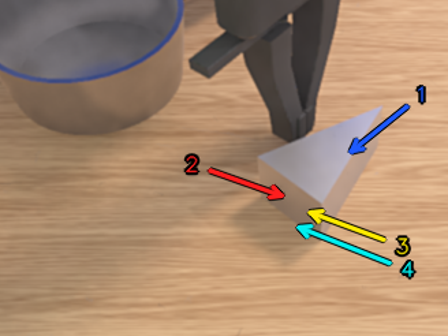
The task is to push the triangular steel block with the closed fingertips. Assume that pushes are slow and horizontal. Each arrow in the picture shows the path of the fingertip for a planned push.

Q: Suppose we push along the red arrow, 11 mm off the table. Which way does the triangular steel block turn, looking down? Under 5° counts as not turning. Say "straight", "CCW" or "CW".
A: CCW
